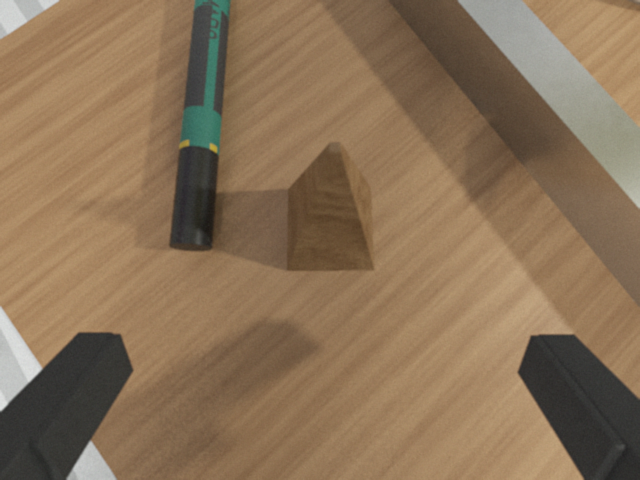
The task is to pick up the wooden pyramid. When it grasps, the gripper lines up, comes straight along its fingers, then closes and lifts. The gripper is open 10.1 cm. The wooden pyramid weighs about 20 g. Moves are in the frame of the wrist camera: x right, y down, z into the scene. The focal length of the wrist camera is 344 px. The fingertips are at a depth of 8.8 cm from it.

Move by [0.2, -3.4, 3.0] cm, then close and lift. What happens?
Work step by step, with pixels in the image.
Open fingertips: [183, 225] and [477, 225]
Their height above the table: 2.7 cm
Way in: clear.
The fingers overlap it by 1.2 cm from their tips.
Width at the pads: 2.4 cm
Once gripped, the pads press on it about 15° from head-on.
Weight: about 20 g
Center of mass: [330, 215]
The pads can hold that.
Answer: It's held firmly, and lifts cleanly.

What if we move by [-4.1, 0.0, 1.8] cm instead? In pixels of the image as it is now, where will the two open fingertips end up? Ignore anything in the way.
[27, 333] and [353, 334]

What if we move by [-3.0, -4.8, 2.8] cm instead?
[86, 183] and [383, 183]

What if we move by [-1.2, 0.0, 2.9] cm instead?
[140, 324] and [436, 325]
